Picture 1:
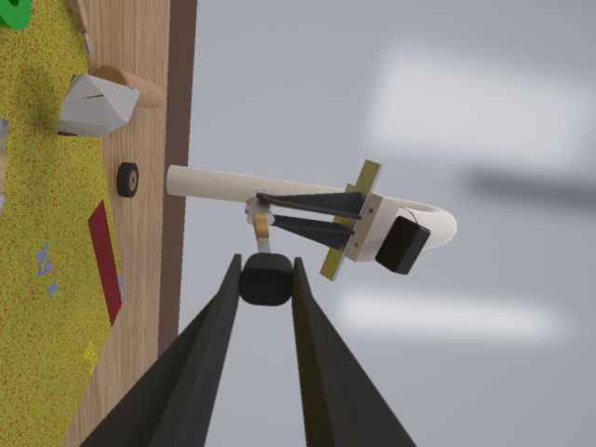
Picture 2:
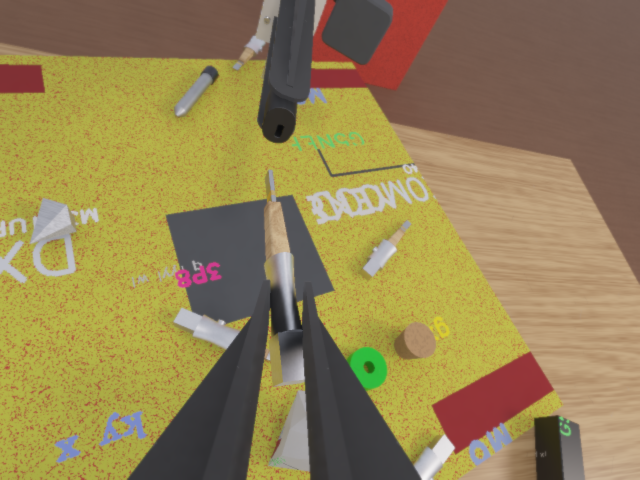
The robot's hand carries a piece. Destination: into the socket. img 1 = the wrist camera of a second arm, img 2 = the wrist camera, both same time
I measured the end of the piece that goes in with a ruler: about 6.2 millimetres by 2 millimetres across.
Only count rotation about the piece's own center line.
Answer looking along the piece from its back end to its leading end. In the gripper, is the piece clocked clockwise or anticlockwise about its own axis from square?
clockwise
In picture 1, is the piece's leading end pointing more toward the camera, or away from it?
toward
